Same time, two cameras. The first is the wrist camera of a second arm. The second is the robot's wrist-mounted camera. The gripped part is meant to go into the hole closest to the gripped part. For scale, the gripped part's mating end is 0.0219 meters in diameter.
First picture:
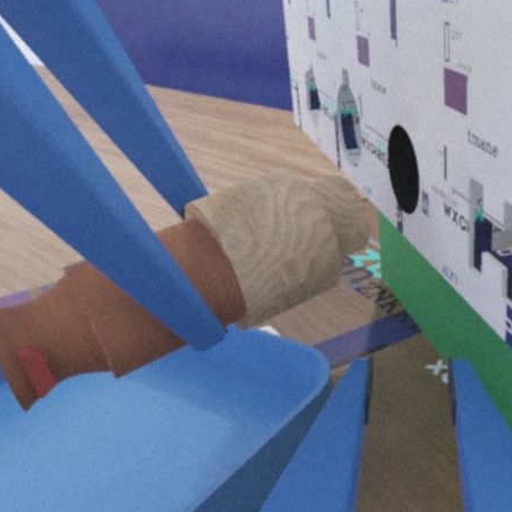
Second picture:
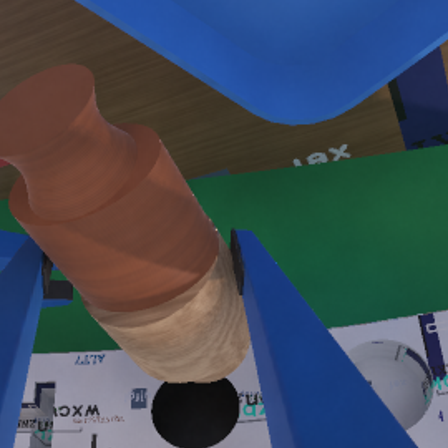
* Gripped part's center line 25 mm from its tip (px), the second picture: (172, 296)
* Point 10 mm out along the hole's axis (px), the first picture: (366, 175)

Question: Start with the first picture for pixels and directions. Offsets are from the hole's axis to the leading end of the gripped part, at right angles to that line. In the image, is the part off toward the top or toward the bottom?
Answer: Bottom

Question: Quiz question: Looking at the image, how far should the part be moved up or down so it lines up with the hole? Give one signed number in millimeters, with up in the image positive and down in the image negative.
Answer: +8.7 mm
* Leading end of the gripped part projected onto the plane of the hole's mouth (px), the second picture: (217, 367)
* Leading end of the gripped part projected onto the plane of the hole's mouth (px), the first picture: (395, 203)
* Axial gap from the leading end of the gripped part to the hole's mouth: 13.7 mm
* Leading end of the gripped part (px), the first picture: (348, 210)

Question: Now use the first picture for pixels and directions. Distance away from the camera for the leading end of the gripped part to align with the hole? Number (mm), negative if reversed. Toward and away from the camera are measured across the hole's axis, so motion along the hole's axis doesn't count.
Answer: -10.2

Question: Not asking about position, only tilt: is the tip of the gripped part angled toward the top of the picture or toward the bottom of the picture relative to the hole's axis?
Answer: Up

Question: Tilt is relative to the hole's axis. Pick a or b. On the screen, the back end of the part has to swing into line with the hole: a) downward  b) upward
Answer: b
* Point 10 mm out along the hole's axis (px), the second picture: (190, 396)
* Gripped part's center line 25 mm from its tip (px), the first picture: (266, 246)
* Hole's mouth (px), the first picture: (402, 169)
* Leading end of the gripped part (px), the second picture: (211, 347)
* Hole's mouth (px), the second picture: (195, 408)

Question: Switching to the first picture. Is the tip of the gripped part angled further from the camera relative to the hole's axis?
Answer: Yes

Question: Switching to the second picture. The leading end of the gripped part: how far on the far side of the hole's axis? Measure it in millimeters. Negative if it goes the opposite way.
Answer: 9.6

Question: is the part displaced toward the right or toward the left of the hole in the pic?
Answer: toward the right

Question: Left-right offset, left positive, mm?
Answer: -9.3 mm
